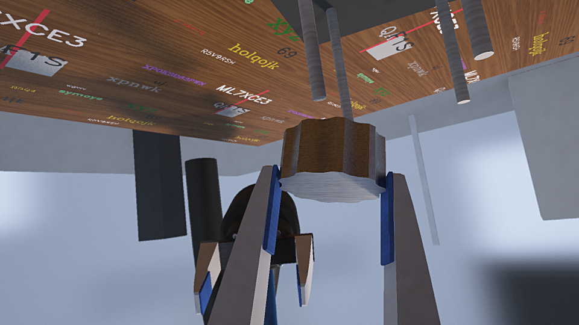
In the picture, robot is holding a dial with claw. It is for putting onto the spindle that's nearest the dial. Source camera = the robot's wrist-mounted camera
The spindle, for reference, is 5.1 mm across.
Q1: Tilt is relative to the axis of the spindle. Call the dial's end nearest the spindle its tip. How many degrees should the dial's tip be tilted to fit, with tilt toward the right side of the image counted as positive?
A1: -11°
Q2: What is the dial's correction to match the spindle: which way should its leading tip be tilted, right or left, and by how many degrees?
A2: Left, 11 degrees
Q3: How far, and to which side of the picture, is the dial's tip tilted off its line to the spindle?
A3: 11° to the right
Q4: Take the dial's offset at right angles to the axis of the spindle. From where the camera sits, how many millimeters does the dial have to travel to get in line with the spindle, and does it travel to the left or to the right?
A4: 2.4 mm, to the left
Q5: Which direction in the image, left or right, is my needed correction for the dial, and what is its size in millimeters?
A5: Left, 2.4 mm
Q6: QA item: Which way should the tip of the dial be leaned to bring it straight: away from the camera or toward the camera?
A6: The tip should be leaned 14° toward the camera.
